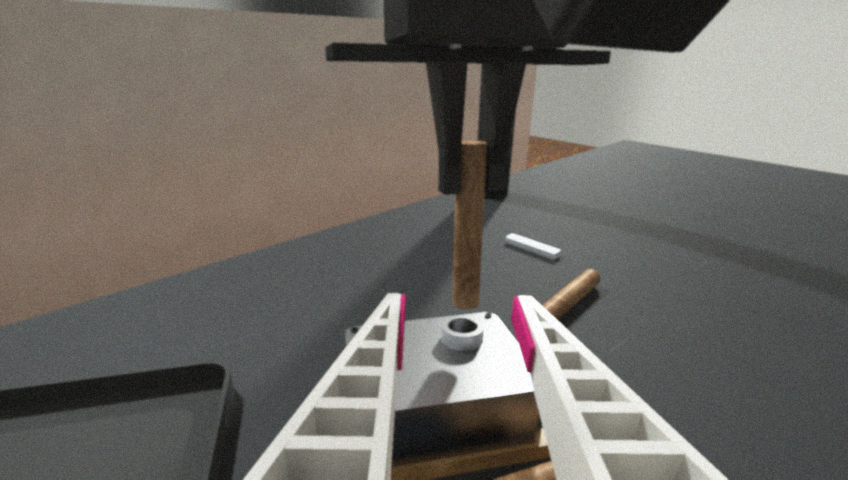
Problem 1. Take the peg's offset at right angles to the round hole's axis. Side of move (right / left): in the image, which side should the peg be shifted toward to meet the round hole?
Left
